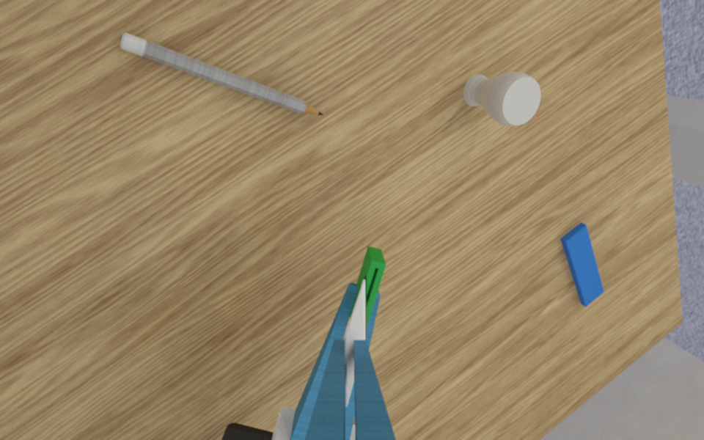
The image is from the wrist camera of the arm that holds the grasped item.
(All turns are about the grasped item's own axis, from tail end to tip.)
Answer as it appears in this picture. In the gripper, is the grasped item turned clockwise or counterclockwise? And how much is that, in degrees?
0°
